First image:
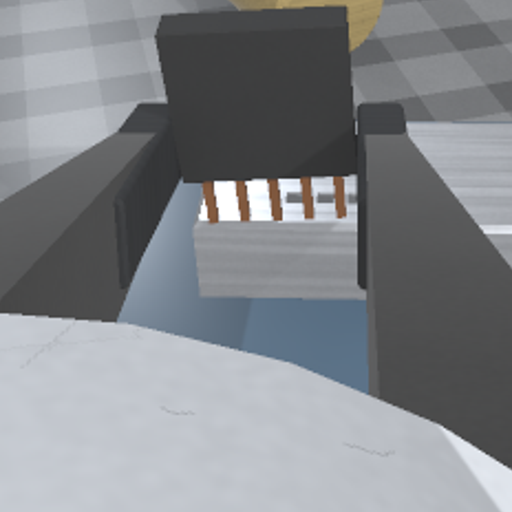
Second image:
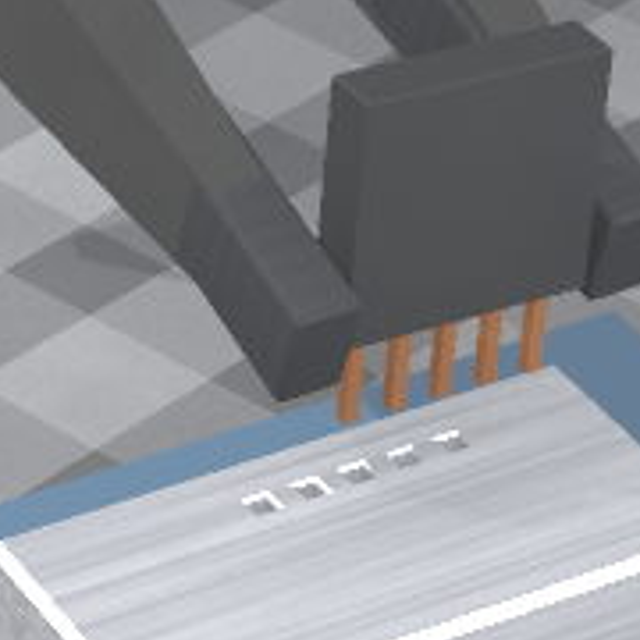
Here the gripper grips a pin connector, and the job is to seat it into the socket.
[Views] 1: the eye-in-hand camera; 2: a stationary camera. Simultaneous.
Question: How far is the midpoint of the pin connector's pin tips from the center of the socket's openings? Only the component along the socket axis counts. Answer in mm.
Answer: 0.8 mm

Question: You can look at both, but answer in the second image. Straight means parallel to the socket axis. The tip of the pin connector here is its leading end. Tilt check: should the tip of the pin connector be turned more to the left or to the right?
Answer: right

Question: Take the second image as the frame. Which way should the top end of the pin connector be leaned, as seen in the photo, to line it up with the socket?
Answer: Left

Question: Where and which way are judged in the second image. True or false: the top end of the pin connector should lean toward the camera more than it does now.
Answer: True

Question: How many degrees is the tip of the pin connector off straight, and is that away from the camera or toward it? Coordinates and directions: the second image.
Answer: 2°, toward the camera

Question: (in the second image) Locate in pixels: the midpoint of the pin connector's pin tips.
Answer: (438, 393)

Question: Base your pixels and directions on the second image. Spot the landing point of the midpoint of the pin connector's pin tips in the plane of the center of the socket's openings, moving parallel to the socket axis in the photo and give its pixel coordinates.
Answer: (438, 400)

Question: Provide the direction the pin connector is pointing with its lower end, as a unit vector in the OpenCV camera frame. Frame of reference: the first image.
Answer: [0.06, 0.83, 0.56]

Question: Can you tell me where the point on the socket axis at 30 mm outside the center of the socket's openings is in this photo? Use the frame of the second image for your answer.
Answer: (371, 196)

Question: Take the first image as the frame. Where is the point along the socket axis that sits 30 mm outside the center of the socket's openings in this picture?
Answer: (357, 37)

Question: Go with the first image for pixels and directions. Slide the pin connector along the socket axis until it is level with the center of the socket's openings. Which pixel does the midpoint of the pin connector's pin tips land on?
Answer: (277, 221)

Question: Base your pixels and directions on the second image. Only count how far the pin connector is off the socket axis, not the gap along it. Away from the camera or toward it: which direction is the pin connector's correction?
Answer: Toward the camera.

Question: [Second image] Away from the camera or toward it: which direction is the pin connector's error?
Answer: Away from the camera.

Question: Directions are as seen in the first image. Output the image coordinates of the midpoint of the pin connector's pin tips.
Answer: (277, 217)

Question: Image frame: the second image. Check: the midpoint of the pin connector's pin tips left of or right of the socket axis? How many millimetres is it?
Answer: 7.0 mm right

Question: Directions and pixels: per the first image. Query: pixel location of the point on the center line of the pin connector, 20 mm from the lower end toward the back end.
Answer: (264, 112)

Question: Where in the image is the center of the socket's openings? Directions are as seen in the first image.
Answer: (356, 198)

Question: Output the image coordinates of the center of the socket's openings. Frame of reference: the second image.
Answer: (359, 472)

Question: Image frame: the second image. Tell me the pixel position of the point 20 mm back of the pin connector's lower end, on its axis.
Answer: (458, 209)

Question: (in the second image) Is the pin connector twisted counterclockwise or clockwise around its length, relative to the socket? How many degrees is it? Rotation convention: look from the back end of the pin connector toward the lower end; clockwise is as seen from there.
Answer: 1 degree counterclockwise

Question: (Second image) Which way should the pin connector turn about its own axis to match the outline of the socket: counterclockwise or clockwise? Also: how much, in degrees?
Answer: 1 degree clockwise

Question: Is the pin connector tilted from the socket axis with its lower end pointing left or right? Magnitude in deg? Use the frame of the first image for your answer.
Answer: 3 degrees right
